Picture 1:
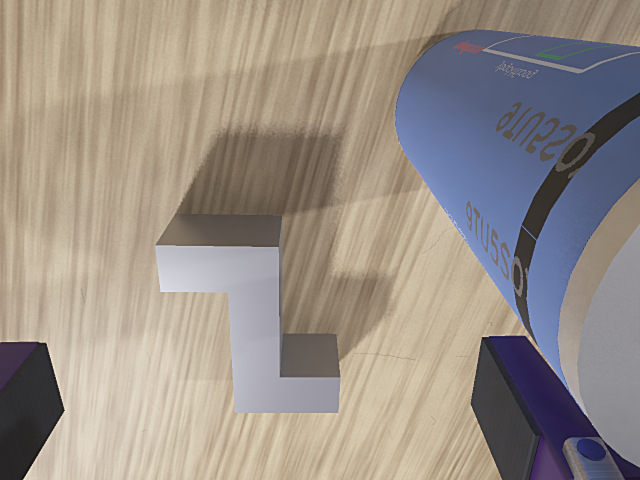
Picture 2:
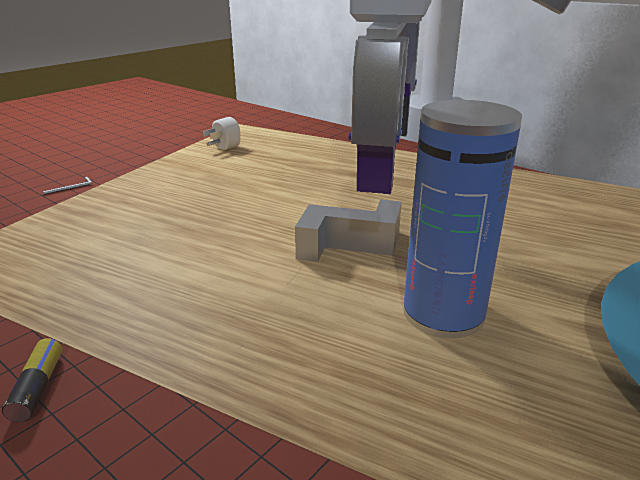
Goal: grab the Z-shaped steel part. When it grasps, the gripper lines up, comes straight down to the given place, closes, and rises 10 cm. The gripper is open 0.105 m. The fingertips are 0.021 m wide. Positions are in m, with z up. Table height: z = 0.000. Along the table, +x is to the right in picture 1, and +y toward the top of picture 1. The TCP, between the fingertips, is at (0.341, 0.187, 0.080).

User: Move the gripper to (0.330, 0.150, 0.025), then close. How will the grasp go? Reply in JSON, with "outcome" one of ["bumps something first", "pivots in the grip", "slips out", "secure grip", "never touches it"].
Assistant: {"outcome": "secure grip"}

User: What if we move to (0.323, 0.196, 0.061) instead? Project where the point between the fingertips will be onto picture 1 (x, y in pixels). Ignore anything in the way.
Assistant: (204, 303)

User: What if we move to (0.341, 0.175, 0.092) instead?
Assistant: (267, 445)

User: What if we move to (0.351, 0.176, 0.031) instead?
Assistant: (306, 304)

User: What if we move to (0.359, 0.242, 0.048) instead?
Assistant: (335, 126)

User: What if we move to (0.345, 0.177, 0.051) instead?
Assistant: (286, 337)

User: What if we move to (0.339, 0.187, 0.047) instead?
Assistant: (269, 303)

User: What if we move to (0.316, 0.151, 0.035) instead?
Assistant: (212, 372)

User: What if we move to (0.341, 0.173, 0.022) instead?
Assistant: (280, 299)
